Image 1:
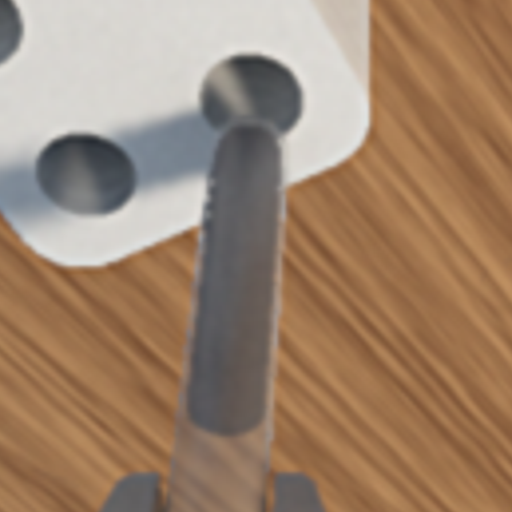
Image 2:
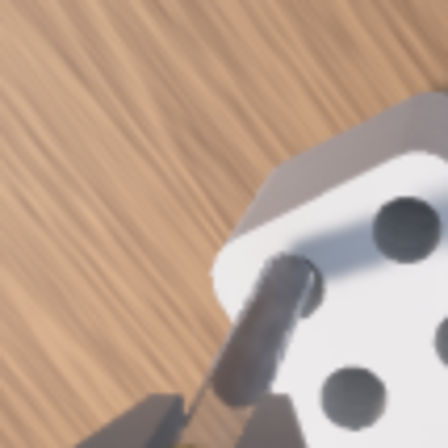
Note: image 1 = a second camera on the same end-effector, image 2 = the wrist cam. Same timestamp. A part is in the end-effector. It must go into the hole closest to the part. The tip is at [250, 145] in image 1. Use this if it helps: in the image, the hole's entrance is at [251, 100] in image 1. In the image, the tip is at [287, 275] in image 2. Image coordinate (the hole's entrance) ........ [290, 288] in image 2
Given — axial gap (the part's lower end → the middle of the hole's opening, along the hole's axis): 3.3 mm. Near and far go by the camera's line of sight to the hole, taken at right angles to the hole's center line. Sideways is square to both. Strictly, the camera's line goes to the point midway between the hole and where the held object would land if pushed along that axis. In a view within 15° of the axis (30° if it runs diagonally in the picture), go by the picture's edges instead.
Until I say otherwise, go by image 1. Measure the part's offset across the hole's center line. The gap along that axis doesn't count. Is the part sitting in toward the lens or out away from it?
out

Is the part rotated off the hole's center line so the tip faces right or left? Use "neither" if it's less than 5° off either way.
neither
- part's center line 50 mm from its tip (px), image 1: [217, 493]
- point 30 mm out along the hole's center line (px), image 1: [234, 282]
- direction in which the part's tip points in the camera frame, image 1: [0.00, -0.72, 0.69]
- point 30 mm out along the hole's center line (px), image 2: [256, 365]
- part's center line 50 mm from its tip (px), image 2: [222, 419]
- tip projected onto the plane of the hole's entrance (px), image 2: [291, 268]
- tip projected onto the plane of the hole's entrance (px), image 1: [251, 127]
